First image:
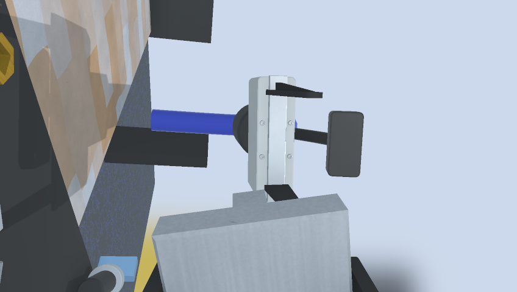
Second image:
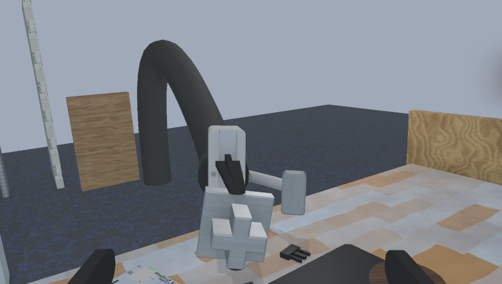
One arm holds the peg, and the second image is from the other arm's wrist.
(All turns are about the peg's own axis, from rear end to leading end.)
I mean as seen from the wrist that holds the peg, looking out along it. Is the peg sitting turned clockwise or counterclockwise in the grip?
counterclockwise
